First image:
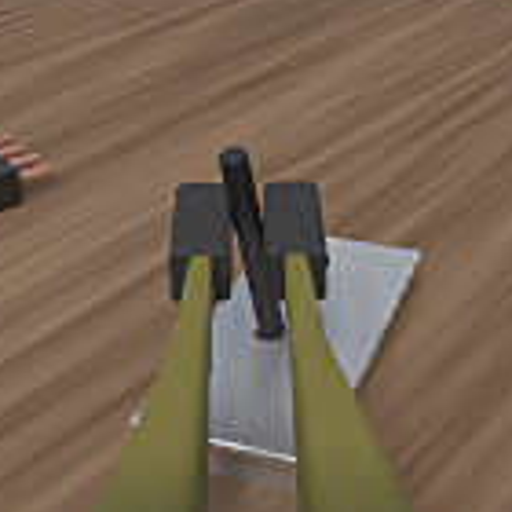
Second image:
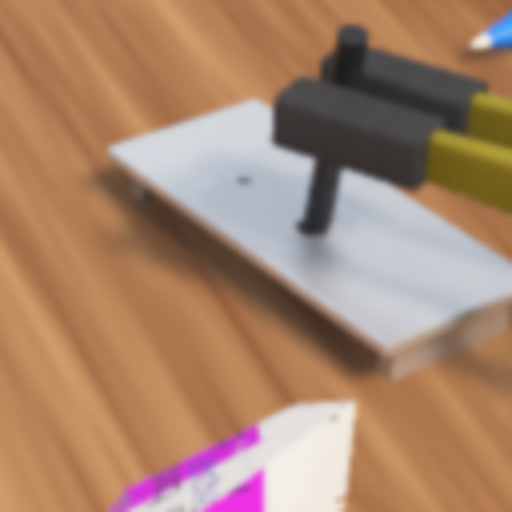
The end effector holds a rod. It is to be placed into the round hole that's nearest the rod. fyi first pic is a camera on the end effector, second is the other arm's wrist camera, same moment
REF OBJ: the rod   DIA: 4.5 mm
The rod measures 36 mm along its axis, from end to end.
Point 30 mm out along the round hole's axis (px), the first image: [267, 171]
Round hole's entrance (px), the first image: [268, 332]

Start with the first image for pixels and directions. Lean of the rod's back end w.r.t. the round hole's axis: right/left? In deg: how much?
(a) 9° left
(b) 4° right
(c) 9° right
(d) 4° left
a

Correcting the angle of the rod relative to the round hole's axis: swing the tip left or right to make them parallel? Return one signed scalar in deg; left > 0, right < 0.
+9
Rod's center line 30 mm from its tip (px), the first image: [240, 187]
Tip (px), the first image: [272, 330]
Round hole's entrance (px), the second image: [312, 226]
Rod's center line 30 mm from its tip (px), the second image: [347, 67]
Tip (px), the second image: [317, 222]
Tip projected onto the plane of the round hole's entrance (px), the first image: [272, 333]
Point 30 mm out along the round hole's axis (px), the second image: [327, 45]
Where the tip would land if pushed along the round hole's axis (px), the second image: [317, 226]
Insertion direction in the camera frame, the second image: [-0.05, 0.83, 0.56]

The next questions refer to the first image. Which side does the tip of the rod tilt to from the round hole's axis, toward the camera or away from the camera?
Away
